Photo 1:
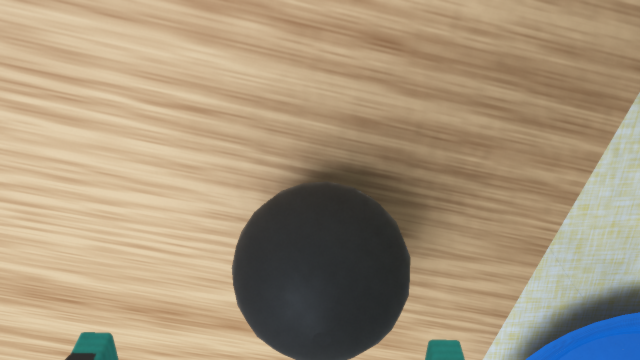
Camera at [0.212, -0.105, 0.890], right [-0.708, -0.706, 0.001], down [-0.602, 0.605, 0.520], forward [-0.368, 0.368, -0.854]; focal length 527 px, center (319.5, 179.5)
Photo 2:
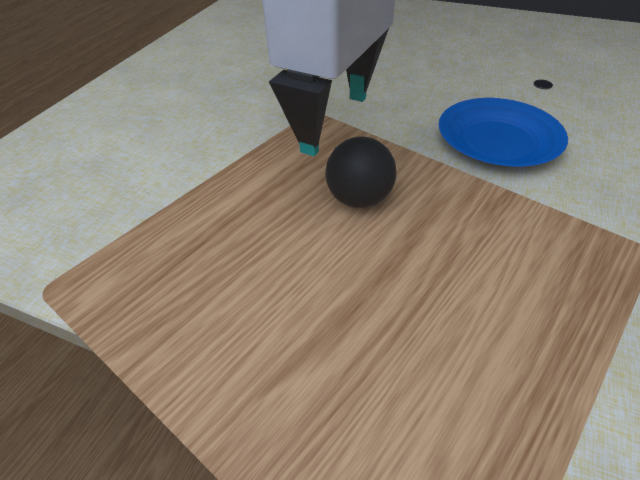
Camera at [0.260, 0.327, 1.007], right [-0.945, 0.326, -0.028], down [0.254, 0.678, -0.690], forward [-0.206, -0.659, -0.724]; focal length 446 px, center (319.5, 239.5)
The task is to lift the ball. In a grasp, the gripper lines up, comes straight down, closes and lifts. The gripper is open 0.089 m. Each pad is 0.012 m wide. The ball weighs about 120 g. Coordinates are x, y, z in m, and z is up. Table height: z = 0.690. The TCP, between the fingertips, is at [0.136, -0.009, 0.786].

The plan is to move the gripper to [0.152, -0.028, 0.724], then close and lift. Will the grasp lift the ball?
No

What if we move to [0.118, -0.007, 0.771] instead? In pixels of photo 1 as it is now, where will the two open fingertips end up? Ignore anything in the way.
[176, 342] and [449, 348]
